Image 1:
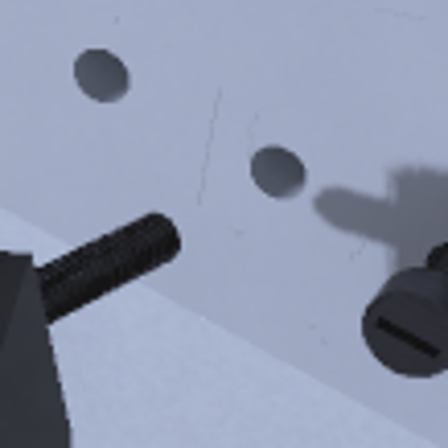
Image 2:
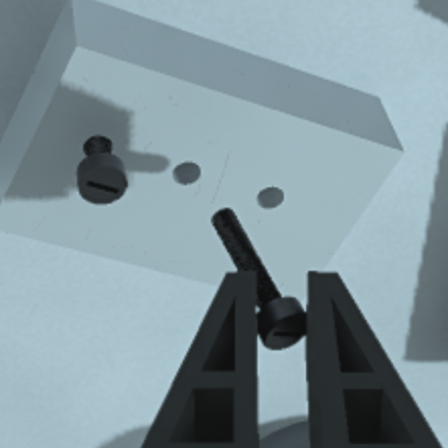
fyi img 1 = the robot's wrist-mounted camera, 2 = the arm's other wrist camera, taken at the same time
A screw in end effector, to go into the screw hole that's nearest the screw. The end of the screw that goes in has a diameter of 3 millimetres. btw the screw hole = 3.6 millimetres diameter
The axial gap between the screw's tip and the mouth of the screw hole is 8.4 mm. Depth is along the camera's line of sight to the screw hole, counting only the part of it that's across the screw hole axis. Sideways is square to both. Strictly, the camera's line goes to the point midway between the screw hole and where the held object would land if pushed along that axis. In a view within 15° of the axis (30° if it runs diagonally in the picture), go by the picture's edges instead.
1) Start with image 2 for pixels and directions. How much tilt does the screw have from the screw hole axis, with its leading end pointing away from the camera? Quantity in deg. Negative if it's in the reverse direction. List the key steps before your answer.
If it were straight, the screw would be seen about 42° from end-on
It's seen about 52° from end-on
Its rear end leans 52 - 42 = 10° farther from the camera, so its leading end points closer to the camera
Answer: -10
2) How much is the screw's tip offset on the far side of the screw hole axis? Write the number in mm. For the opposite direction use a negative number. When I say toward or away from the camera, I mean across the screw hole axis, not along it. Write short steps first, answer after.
Image 2: leading end at (222, 216), screw hole at (186, 173)
Image 1: leading end at (161, 236), screw hole at (278, 172)
Let g be the gap along the axis, d the offset away from image 2's camera, and s the offset to the right in image 2
s ≈ 3.0 mm
In image 2 it looks 5.8 mm out along the axis: 0.64 g + 0.77 d - 0.01 s = 5.8
In image 1 it looks 6.7 mm out along the axis: 0.61 g - 0.5 d + 0.61 s = 6.7
Solving: g = 8.4 mm, d = 0.6 mm
Answer: 0.6
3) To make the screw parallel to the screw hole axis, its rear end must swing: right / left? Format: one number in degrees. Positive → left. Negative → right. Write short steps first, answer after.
Leading end at (222, 216)
10 mm back along its center line: (256, 278)
If it were straight, that would be at (236, 275)
The difference has a component of 19.0 px right
At about 9.02 px/mm, that's 19.0 / 9.02 = 2.1 mm
Its rear end leans asin(2.1 / 10) = 12° that way, so its leading end points left
Answer: 12
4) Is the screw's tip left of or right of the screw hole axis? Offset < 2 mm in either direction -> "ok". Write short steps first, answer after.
Leading end at (222, 216), screw hole at (186, 173)
Gap along the axis ≈ 8.4 mm
Pushed straight in, it lands at (211, 171)
Its miss has a component of 24.3 px right
Scale that way ≈ 8.16 px/mm
Offset = 24.3 / 8.16 = 3.0 mm
Answer: Right
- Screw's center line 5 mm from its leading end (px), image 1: (94, 269)
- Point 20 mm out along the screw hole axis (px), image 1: (103, 361)
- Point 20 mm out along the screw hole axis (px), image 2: (211, 288)
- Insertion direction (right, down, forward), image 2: [-0.15, -0.59, 0.80]
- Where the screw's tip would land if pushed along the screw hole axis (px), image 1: (230, 166)
